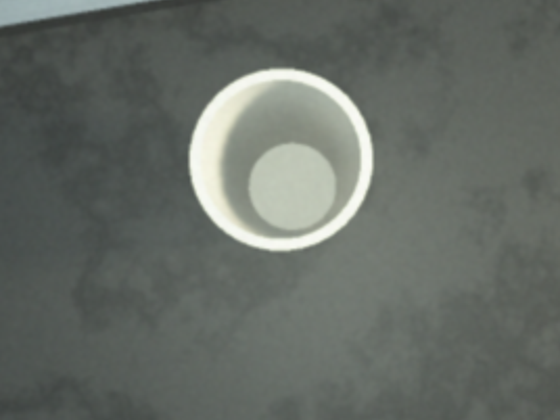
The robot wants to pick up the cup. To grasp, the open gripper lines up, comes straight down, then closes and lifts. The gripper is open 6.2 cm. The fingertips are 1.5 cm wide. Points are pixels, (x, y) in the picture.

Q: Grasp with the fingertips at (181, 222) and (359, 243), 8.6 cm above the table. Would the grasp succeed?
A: No
